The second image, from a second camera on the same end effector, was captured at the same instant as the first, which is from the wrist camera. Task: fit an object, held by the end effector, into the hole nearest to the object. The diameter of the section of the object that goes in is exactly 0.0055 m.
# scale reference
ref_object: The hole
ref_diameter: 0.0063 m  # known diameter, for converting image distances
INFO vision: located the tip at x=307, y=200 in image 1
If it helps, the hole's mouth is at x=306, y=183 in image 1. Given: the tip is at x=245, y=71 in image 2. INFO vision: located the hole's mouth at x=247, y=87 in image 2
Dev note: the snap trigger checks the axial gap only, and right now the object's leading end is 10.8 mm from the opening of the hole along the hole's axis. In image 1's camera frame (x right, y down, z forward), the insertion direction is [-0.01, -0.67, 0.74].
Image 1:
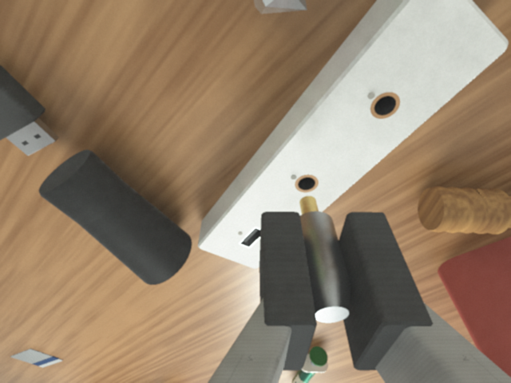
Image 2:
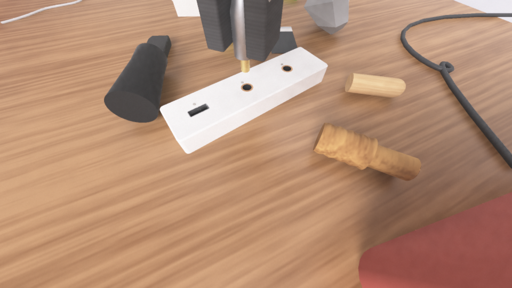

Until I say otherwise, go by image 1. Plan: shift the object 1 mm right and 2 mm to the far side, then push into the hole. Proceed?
Yes. It's already straight, so go ahead.
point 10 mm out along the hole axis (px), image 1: x=310, y=203
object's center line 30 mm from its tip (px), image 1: x=324, y=281
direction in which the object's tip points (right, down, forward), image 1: [-0.02, -0.67, 0.74]
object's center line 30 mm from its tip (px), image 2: x=243, y=16
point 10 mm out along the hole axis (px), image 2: x=246, y=74
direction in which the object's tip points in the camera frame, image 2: [-0.01, 0.51, 0.86]
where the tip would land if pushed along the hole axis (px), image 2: x=246, y=84
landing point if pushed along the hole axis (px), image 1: x=303, y=179
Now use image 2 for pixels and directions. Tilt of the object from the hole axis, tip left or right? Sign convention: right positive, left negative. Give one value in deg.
0
